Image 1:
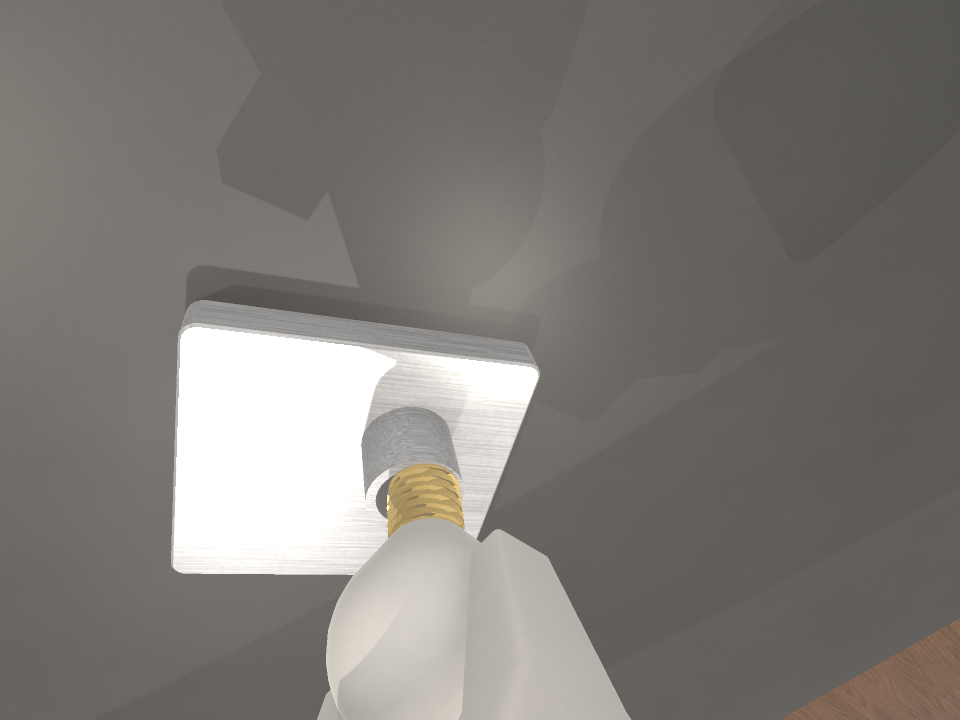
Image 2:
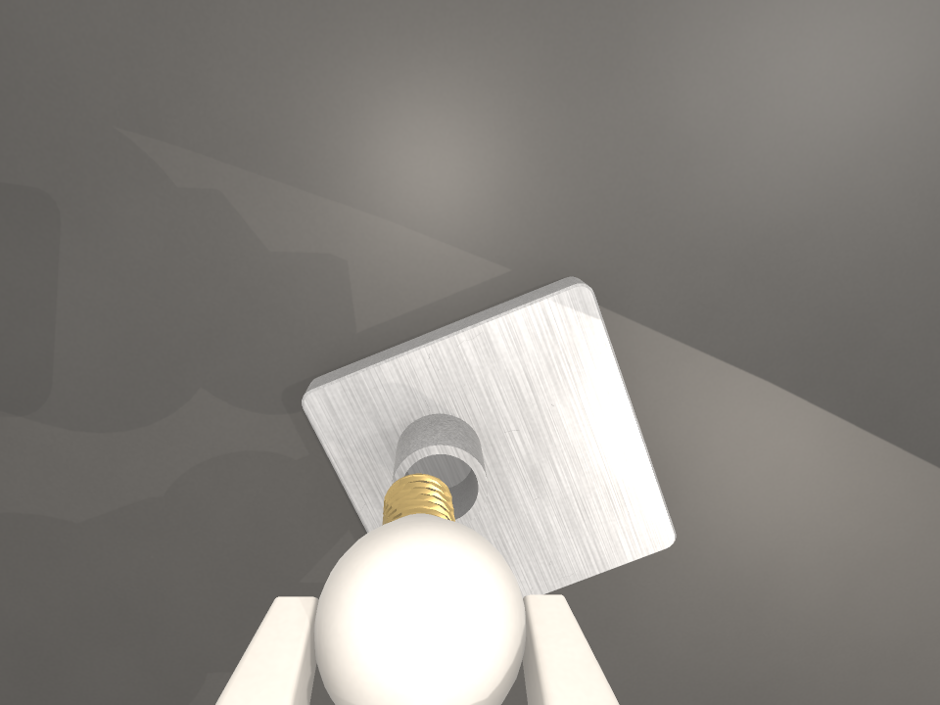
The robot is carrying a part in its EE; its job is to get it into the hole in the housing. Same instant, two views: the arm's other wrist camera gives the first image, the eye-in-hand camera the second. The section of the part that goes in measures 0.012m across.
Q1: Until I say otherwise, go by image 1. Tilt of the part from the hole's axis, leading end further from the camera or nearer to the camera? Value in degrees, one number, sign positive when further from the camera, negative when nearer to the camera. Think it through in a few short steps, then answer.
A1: If it were straight, the part would be seen about 46° from end-on
It's seen about 45° from end-on
Its back end leans 46 - 45 = 1° nearer to the camera, so its leading end points further from the camera
=> 1

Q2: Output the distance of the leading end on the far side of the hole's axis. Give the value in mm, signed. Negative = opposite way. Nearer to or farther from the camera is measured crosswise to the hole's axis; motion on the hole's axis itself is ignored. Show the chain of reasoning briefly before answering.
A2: Image 1: leading end at (423, 488), hole at (415, 497)
Image 2: leading end at (418, 501), hole at (440, 489)
Let g be the gap along the axis, d the offset away from image 1's camera, and s the offset to the right in image 1
s ≈ 1.5 mm
In image 1 it looks -1.2 mm out along the axis: 0.73 g + 0.69 d - 0.01 s = -1.2
In image 2 it looks 1.9 mm out along the axis: 0.48 g - 0.57 d - 0.67 s = 1.9
Solving: g = 1.8 mm, d = -3.6 mm
=> -3.6

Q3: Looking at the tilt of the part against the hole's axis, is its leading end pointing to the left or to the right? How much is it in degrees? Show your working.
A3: Leading end at (423, 488)
30 mm back along its center line: (436, 660)
If it were straight, that would be at (454, 660)
The difference has a component of 18.0 px to the left
At about 8.07 px/mm, that's 18.0 / 8.07 = 2.2 mm
Its back end leans asin(2.2 / 30) = 4° that way, so its leading end points to the right
=> Right, 4°

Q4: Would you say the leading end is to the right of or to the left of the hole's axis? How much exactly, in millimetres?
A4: Right, 1.5 mm
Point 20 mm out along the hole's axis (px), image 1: (432, 599)
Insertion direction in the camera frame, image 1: [-0.20, -0.56, 0.81]
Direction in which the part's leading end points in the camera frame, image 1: [-0.13, -0.55, 0.82]
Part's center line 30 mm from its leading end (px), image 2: (421, 638)
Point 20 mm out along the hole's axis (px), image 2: (442, 558)
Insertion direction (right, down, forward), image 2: [-0.06, -0.28, 0.96]
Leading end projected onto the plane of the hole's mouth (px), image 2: (418, 496)
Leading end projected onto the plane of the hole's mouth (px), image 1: (422, 480)
